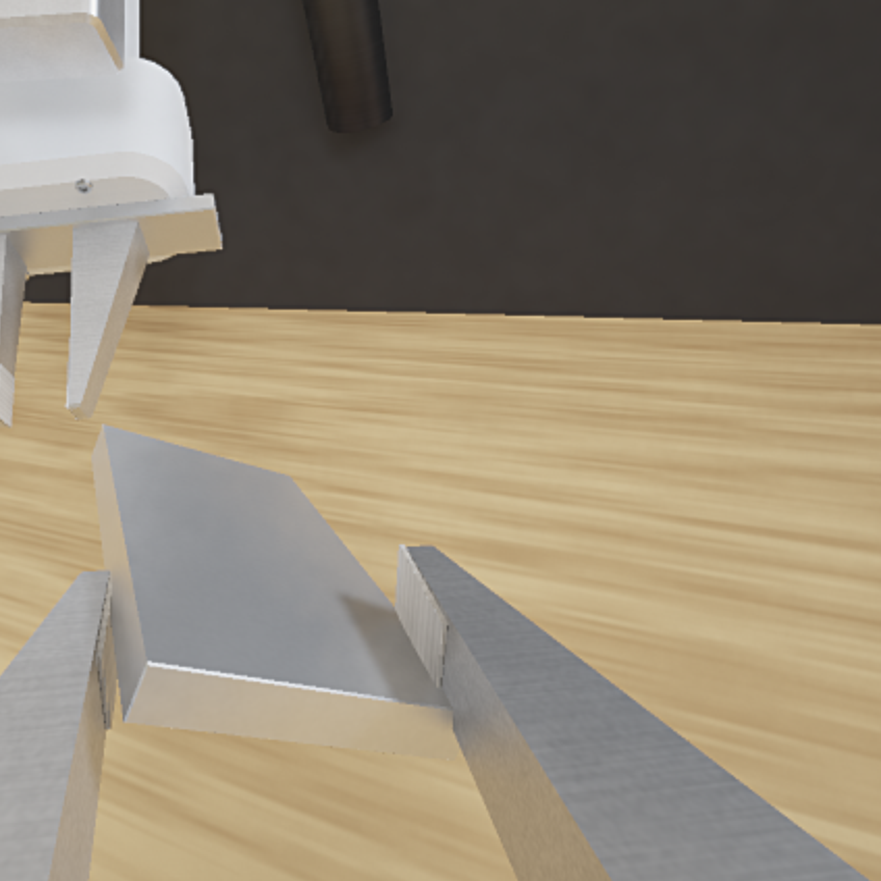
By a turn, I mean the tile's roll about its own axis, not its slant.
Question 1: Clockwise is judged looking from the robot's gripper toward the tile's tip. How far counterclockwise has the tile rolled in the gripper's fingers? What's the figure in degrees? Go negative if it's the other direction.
-23.6
